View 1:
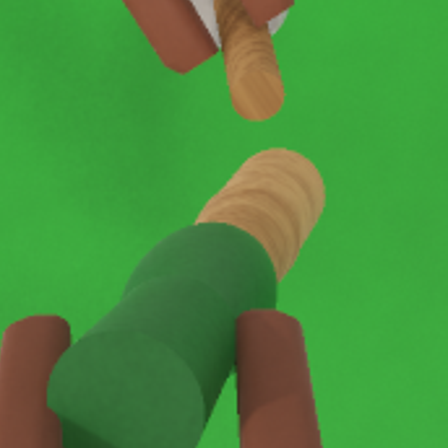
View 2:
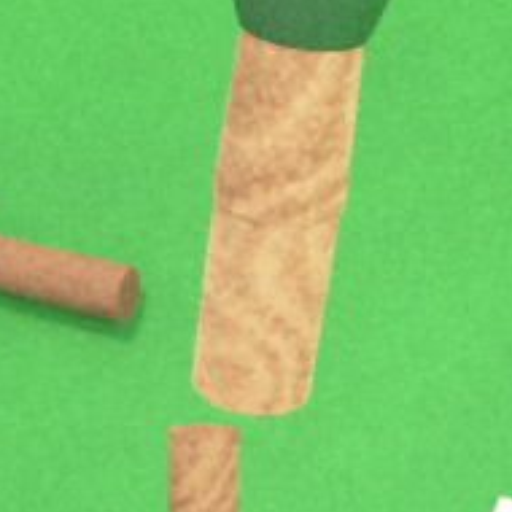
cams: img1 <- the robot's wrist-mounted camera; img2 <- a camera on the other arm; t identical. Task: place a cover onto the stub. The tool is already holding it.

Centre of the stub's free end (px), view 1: [257, 96]
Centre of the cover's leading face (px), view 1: [279, 194]
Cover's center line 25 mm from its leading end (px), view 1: [230, 261]
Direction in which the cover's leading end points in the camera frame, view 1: [0.27, -0.40, 0.88]
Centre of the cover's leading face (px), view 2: [250, 387]
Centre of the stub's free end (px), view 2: [204, 430]
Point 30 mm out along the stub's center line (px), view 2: [206, 17]
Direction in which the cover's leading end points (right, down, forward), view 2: [-0.11, 0.77, 0.63]
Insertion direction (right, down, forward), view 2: [0.00, 0.95, 0.32]
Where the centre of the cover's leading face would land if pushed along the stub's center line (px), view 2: [250, 410]
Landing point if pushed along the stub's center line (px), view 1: [277, 185]
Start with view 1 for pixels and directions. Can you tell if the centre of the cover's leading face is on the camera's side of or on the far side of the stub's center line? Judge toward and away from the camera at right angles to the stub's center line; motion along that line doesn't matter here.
Far side
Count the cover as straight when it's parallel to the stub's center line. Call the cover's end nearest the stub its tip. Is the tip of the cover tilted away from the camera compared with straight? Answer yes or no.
yes
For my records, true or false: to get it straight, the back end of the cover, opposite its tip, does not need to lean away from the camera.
False
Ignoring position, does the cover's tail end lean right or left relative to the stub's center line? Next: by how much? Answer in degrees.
13.1 degrees left
